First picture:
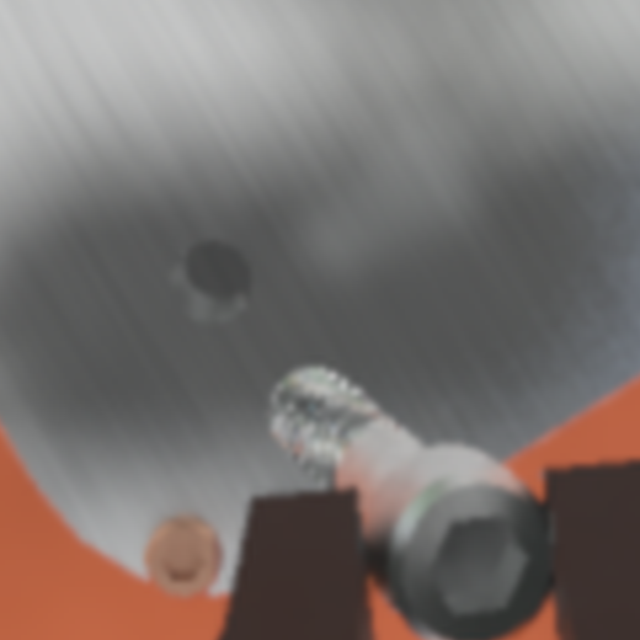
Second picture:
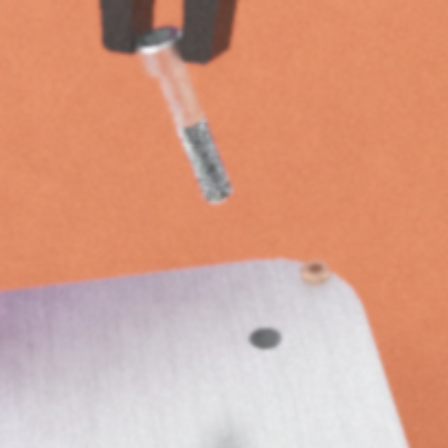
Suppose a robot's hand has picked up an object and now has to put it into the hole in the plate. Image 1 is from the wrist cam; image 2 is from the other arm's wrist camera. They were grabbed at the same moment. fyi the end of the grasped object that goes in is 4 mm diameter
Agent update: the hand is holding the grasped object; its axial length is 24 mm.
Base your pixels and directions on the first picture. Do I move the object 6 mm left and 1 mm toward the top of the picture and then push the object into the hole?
No. Swing the object's rear end 16° left and 2° toward the bottom of the picture, pivoting on its leading end. Then make that move, and slide it straight in.
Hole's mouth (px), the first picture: (211, 282)
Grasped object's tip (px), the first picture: (311, 411)
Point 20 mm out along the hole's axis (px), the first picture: (174, 370)
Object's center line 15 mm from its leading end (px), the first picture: (403, 495)
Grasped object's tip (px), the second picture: (218, 195)
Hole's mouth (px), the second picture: (265, 338)
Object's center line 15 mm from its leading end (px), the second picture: (181, 98)
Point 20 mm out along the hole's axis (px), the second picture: (260, 221)
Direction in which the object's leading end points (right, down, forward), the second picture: [0.31, 0.81, 0.50]
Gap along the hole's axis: 22 mm
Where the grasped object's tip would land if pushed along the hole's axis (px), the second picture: (226, 320)
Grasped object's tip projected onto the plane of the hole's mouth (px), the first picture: (325, 308)

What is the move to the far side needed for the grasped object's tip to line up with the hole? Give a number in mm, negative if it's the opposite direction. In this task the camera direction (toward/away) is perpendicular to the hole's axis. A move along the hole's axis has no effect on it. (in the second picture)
-4

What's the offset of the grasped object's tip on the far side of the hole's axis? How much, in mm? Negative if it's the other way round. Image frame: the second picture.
4
